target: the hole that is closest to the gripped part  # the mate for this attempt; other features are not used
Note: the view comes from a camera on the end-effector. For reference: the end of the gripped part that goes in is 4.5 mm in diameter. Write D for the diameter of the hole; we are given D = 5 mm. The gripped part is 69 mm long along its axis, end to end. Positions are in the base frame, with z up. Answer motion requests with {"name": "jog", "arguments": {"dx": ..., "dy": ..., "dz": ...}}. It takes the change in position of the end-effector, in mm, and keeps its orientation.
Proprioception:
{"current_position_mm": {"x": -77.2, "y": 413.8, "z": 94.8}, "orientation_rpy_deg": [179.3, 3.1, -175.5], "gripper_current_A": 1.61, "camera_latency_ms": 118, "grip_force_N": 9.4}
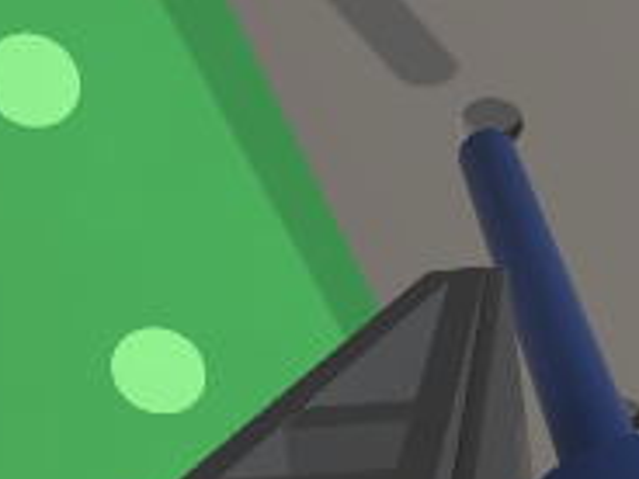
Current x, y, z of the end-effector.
{"x": -77.2, "y": 413.8, "z": 94.8}
